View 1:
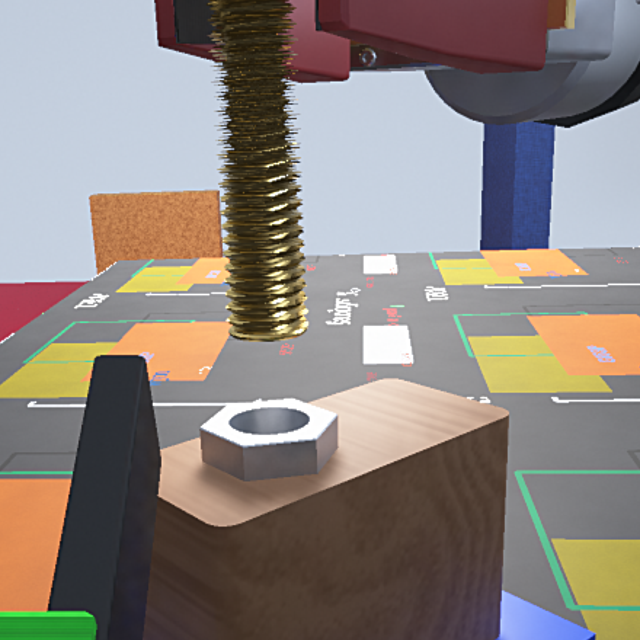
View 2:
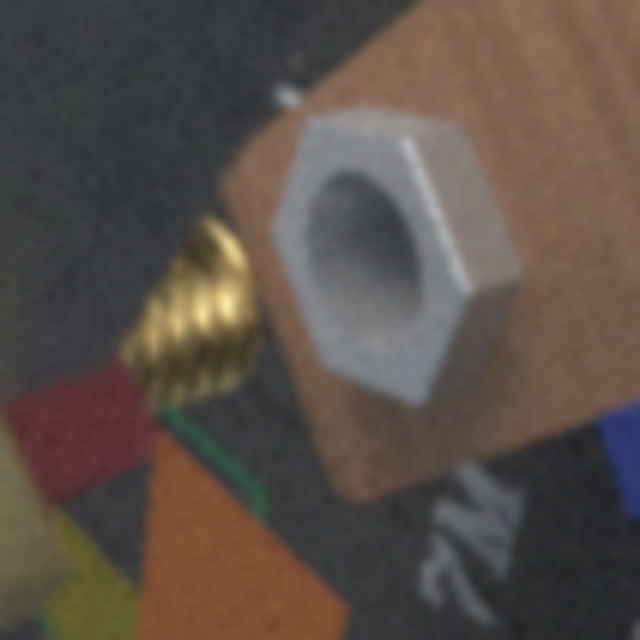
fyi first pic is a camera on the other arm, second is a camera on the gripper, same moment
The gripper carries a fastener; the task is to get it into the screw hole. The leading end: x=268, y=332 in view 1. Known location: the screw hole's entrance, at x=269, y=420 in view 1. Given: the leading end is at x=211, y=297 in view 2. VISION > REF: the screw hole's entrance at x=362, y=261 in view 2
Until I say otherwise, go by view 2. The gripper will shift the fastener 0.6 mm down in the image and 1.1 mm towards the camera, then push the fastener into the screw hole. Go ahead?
Not yet. That move goes the wrong way. Shift the fastener 0.6 mm down in the image and 1.1 mm away from the camera. Then push it straight in.
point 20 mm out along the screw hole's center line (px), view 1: x=265, y=343
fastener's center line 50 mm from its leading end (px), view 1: x=256, y=117
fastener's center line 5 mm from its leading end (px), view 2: x=173, y=308
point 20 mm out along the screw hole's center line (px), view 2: x=225, y=299
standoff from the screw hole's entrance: 22.5 mm
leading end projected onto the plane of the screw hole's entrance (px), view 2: x=366, y=254
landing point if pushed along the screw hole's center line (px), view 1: x=272, y=418
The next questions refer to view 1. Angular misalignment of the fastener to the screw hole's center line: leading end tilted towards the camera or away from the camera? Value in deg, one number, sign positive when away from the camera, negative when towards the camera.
0
